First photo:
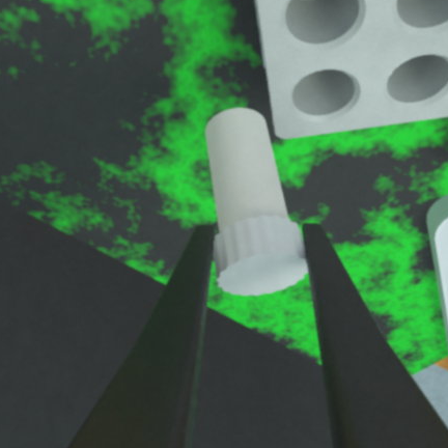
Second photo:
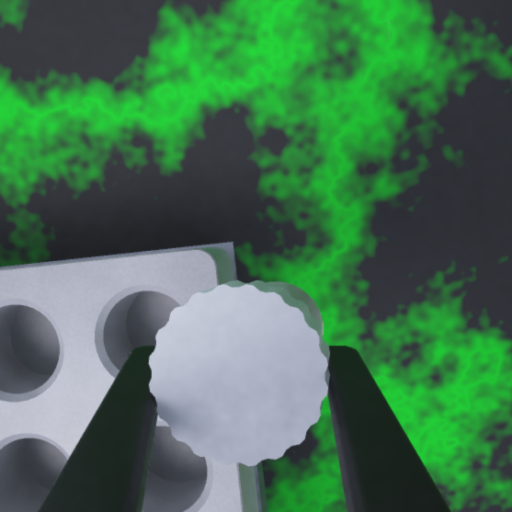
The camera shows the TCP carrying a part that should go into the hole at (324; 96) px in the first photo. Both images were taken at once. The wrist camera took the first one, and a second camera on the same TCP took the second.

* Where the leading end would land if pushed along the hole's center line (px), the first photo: (234,110)
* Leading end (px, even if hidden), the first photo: (235,127)
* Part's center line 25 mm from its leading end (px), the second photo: (265,340)

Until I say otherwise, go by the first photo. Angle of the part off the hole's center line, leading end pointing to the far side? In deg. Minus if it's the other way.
-0.9

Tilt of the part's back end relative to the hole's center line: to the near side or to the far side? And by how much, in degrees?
0.9 degrees to the far side
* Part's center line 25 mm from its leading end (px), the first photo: (244,175)

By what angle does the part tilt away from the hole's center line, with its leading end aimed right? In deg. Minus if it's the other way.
-4.8

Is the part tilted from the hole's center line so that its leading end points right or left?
Left
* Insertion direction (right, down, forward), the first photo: [-0.07, -0.81, 0.58]
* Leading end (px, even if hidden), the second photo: (276,327)

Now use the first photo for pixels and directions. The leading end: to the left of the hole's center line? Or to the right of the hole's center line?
Left

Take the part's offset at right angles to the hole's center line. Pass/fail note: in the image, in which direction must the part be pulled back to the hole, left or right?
Right
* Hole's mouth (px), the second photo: (146,336)
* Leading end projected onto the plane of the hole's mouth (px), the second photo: (277,323)
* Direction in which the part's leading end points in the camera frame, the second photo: [0.15, 0.00, 0.99]
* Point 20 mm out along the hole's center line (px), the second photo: (130,347)

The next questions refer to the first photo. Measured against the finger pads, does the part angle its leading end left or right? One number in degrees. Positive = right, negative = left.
-8.6
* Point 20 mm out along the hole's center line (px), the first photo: (331,132)

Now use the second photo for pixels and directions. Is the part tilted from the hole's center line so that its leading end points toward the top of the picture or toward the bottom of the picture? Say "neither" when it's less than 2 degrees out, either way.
neither
